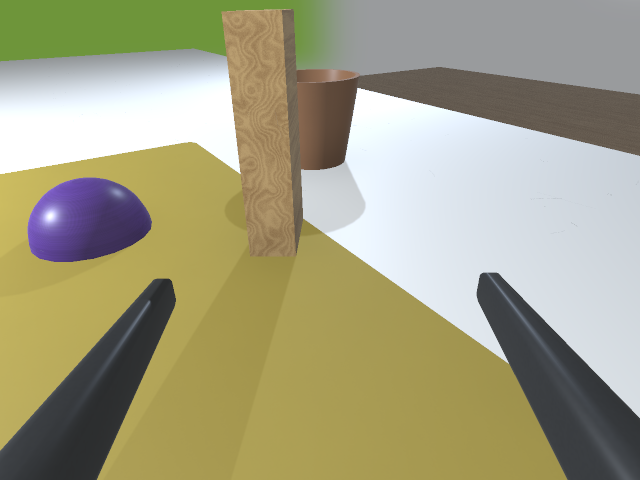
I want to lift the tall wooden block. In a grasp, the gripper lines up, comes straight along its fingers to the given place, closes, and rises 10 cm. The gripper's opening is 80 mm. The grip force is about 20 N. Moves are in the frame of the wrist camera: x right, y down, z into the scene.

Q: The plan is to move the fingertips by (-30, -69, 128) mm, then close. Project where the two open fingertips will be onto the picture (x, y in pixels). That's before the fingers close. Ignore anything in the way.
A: (199, 142) and (341, 139)

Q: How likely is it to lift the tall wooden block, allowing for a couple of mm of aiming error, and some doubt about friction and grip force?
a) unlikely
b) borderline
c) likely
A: c

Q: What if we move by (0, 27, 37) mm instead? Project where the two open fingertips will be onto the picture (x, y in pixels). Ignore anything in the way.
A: (209, 355) and (438, 351)

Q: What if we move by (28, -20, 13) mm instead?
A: (285, 218) and (558, 213)
